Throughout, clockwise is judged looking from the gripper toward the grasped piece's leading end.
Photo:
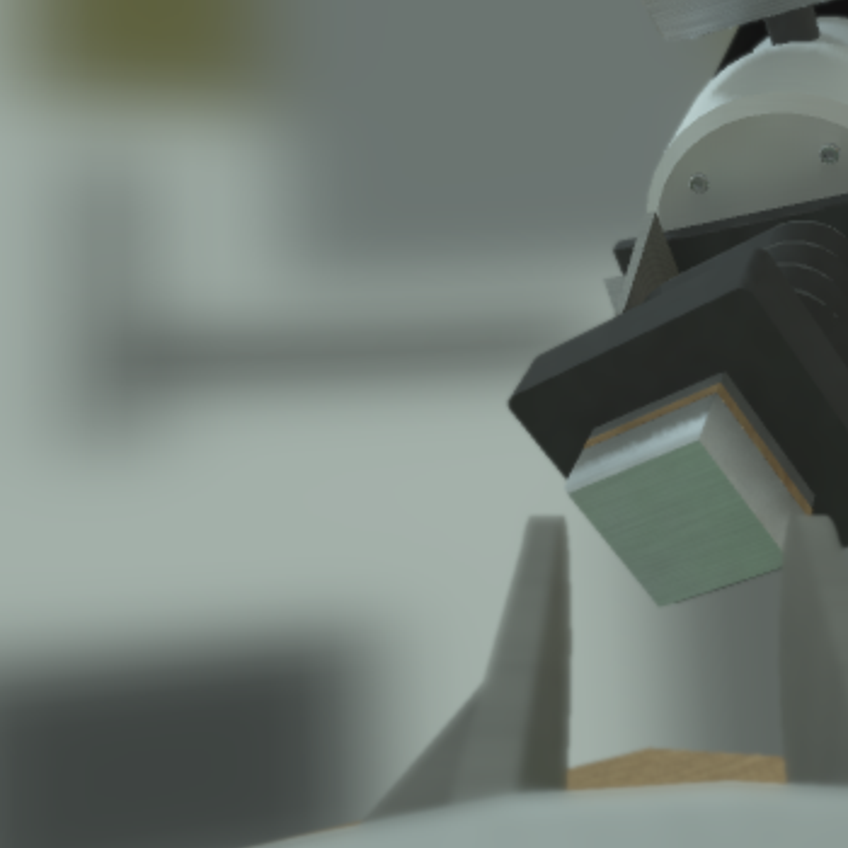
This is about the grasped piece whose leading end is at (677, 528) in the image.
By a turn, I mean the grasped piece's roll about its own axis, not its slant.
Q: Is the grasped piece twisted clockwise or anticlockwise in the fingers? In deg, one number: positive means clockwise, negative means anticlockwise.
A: 16
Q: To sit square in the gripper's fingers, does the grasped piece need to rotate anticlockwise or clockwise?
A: Anticlockwise
